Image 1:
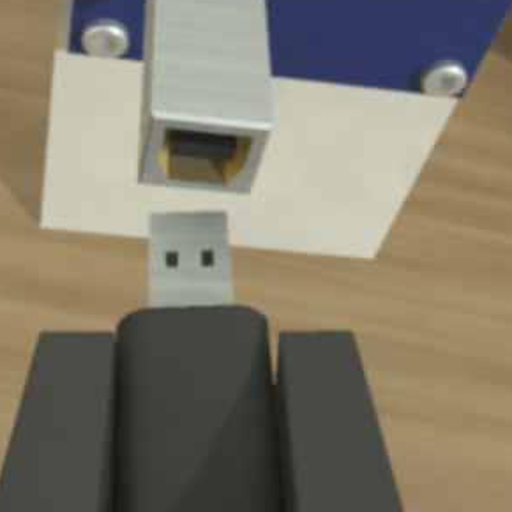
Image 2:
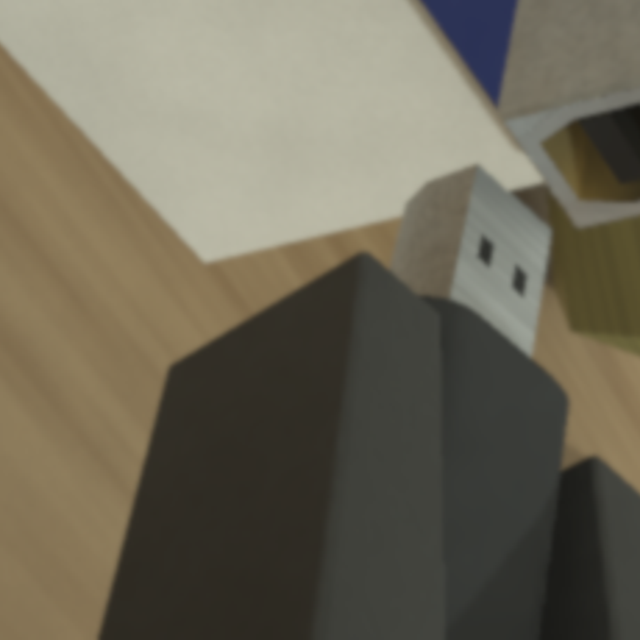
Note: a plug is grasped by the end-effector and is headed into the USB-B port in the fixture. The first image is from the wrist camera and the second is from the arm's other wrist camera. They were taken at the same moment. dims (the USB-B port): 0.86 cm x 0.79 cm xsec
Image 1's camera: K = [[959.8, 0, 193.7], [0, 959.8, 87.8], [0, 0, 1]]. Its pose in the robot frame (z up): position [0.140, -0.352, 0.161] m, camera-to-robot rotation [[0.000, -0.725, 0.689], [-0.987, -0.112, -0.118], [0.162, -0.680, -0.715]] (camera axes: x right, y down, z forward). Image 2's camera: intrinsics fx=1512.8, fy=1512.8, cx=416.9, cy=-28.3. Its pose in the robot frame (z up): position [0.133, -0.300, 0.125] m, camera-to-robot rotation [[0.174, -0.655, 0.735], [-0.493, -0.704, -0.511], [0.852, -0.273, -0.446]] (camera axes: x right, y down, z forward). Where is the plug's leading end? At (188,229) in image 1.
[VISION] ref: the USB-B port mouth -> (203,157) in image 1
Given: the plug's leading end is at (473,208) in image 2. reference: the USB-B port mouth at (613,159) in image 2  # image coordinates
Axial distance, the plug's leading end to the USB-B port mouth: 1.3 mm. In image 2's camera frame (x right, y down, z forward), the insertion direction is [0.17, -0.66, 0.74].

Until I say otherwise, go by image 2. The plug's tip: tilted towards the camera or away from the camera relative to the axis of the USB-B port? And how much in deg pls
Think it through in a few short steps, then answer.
Tip at (473,208)
10 mm back along its center line: (447,337)
If it were straight, that would be at (449,332)
The difference has a component of 5.7 px away from the camera
At about 9.3 px/mm, that's 5.7 / 9.3 = 0.6 mm
Its tail end leans asin(0.6 / 10) = 3° that way, so its tip points towards the camera
Final answer: 3° towards
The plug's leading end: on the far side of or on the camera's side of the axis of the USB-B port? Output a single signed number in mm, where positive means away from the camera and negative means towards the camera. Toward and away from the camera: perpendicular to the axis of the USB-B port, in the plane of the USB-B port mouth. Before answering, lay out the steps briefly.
Image 2: tip at (473,208), USB-B port at (613,159)
Image 1: tip at (188,229), USB-B port at (203,157)
Let g be the gap along the axis, d the offset away from image 2's camera, and s the offset to the right in image 2
s ≈ -8.7 mm
In image 2 it looks 4.4 mm out along the axis: 0.75 g + 0.67 d + 0.04 s = 4.4
In image 1 it looks -1.7 mm across the axis (right is positive): 0.74 d + 0.68 s = -1.7
Solving: g = 1.2 mm, d = 5.7 mm
Final answer: +5.7
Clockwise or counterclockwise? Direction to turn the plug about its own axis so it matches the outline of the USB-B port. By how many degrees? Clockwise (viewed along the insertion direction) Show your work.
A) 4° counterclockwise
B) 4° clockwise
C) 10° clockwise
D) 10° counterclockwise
Across its tip, its midline runs from (435,175) to (509,241)
Matched to the USB-B port, that would run from (443,173) to (501,243)
So it's rolled about 10° counterclockwise
Final answer: C
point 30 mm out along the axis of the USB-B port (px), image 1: (205,458)
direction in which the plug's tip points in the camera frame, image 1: [-0.04, -0.76, 0.65]
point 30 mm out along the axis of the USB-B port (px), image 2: (566,603)
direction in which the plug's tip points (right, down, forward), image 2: [0.19, -0.70, 0.69]
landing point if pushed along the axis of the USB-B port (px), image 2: (476,193)
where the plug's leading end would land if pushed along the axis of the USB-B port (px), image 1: (188,219)
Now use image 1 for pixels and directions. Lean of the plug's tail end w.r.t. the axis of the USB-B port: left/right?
right
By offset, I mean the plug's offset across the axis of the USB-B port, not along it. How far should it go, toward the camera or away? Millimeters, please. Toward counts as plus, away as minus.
+10.3 mm
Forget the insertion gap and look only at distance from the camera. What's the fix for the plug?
Move it toward the camera.
